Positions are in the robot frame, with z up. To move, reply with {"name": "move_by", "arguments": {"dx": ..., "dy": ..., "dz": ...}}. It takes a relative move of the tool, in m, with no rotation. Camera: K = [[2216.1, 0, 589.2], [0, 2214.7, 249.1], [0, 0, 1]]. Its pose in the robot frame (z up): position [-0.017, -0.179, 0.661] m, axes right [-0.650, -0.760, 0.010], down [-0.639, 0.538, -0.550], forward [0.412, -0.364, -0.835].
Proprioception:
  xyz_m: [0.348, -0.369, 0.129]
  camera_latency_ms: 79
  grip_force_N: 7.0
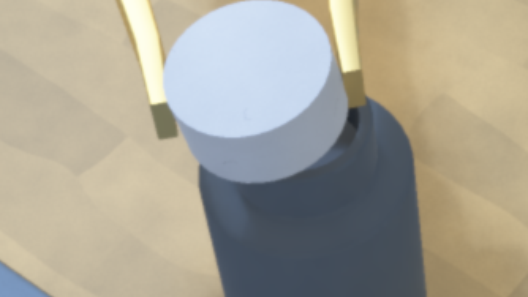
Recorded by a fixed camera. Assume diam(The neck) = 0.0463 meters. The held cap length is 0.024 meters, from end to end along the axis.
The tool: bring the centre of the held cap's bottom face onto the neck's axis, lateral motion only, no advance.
{"name": "move_by", "arguments": {"dx": 0.000, "dy": -0.011, "dz": 0.000}}
